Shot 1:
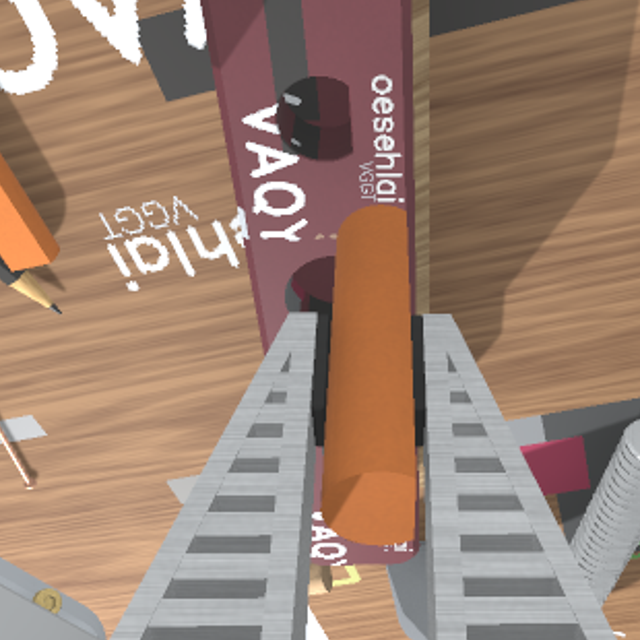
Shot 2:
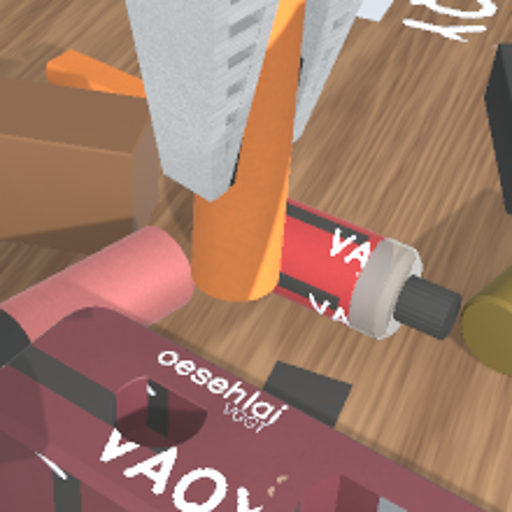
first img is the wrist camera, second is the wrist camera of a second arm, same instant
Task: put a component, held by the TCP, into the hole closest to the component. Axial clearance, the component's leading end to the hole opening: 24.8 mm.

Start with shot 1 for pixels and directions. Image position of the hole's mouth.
(322, 120)

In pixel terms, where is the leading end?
(380, 242)

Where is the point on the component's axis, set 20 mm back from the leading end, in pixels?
(380, 332)

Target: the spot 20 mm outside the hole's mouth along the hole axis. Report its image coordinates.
(315, 188)

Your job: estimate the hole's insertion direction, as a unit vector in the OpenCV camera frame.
[-0.02, -0.71, 0.71]

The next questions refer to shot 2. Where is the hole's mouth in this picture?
(158, 409)

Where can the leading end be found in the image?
(235, 272)

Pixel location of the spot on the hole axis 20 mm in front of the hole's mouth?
(160, 312)

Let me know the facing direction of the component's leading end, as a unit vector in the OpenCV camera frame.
[-0.06, 0.83, 0.55]

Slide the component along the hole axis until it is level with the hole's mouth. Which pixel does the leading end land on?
(227, 393)

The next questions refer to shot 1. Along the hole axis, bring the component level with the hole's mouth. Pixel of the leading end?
(381, 154)

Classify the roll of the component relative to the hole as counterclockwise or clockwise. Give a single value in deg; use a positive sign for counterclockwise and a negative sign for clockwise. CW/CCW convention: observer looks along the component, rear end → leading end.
-2.1

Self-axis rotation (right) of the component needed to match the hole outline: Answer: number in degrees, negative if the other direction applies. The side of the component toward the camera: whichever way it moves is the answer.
-2.1

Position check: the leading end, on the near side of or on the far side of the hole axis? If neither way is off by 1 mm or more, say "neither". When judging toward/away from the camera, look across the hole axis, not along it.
Far side

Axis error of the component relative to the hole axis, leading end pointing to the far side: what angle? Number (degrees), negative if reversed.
0.0

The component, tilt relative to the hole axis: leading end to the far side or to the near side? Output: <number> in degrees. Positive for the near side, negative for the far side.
0.0

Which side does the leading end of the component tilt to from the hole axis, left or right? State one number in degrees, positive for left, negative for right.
0.2
